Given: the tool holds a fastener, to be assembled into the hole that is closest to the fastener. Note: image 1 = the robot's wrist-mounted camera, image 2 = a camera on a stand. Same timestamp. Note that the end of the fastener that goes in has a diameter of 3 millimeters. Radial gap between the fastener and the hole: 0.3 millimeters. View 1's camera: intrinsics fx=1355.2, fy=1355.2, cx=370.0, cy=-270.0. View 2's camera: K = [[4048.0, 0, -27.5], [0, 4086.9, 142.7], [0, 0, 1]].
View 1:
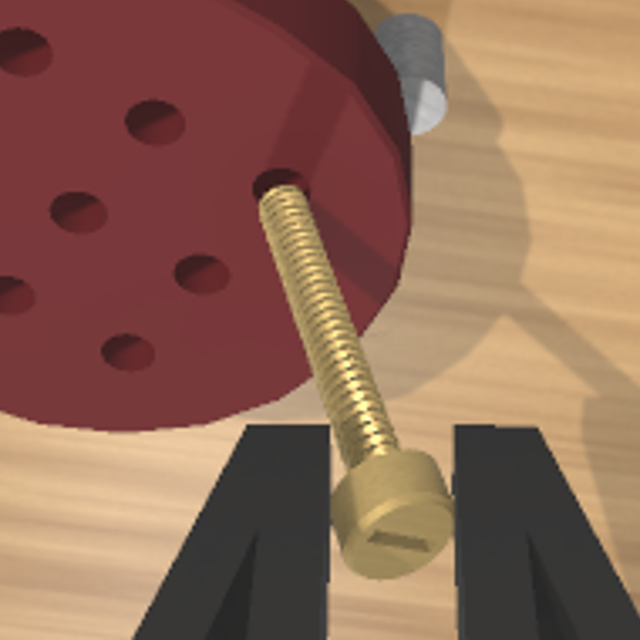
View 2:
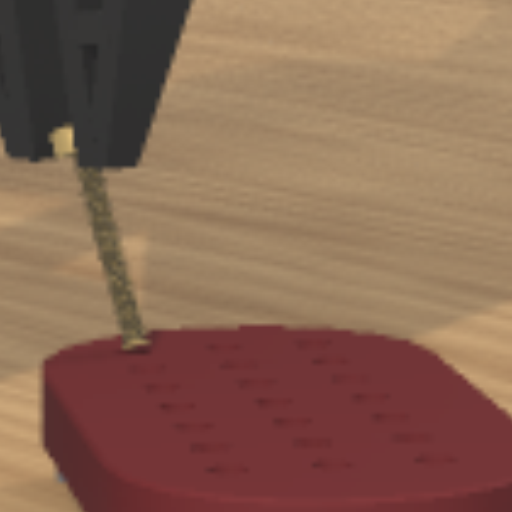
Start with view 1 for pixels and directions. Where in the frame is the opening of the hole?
(281, 190)
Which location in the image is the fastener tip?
(280, 202)
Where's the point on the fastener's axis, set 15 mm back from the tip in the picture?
(354, 406)
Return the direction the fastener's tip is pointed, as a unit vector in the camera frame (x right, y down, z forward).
[-0.31, -0.40, 0.86]
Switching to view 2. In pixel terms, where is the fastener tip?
(136, 345)
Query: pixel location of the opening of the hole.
(132, 351)
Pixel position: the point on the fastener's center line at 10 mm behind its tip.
(109, 247)
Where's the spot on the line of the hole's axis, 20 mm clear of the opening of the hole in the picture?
(129, 151)
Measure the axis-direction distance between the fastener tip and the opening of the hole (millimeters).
0.6 mm
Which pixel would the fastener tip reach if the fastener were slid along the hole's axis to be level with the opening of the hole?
(136, 351)
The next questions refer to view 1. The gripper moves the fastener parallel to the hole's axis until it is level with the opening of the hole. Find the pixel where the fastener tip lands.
(281, 195)
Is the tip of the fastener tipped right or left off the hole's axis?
Left
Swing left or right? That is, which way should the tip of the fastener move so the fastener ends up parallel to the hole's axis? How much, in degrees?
Right, 18°
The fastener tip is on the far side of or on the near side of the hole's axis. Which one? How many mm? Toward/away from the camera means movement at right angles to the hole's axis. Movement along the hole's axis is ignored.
Far side, 0.4 mm
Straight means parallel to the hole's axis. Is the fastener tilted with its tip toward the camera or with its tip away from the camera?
It's tilted 4° with its tip away from the camera.
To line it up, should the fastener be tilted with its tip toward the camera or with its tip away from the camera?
Tilt it 4° with its tip toward the camera.
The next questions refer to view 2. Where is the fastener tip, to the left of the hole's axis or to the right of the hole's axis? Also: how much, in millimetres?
Right, 0.3 mm
